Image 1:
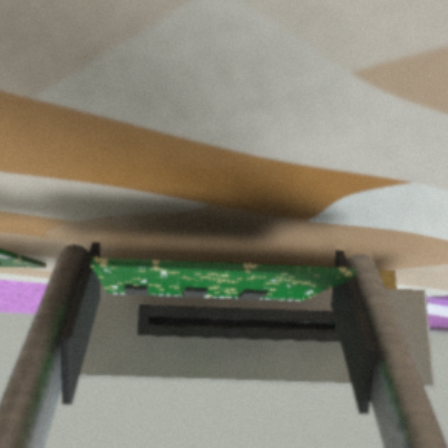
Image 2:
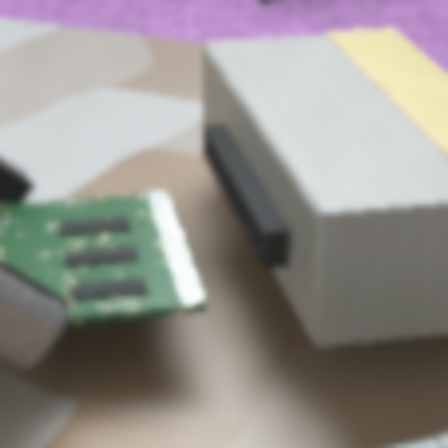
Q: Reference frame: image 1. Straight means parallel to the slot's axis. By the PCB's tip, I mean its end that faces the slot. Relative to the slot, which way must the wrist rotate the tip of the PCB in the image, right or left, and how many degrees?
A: Right, 2 degrees
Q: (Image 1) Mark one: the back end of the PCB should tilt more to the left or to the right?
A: left
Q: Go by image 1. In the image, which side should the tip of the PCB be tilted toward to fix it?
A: Right
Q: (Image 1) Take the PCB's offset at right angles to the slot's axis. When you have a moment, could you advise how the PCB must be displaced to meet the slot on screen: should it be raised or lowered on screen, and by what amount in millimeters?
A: Lowered, 6.6 mm
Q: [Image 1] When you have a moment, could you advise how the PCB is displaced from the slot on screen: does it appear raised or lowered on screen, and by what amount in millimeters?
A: Raised, 6.6 mm
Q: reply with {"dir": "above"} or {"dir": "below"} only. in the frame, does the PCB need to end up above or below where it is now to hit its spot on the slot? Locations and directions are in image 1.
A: {"dir": "below"}
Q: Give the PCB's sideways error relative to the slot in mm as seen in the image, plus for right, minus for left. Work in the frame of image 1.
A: -10.7 mm
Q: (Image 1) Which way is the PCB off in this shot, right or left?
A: It's off to the left.
